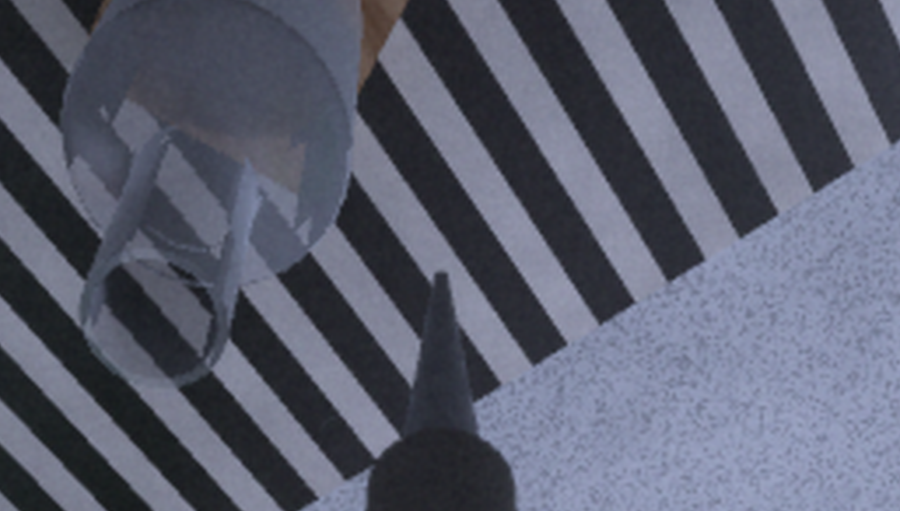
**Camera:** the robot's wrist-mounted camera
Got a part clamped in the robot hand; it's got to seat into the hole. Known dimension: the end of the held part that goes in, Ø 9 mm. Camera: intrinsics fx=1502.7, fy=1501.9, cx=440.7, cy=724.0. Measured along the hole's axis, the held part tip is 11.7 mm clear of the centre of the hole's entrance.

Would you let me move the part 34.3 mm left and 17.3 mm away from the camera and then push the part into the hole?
Yes. It's already straight, so go ahead.

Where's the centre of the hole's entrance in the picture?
(154, 320)

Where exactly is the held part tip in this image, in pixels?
(441, 277)

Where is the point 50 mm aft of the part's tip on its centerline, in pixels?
(441, 499)

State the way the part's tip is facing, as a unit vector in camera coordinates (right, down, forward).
[0.00, -0.65, 0.76]

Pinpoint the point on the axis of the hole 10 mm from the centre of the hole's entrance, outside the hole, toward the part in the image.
(143, 354)

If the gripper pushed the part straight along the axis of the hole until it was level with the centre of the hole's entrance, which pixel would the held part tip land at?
(439, 240)
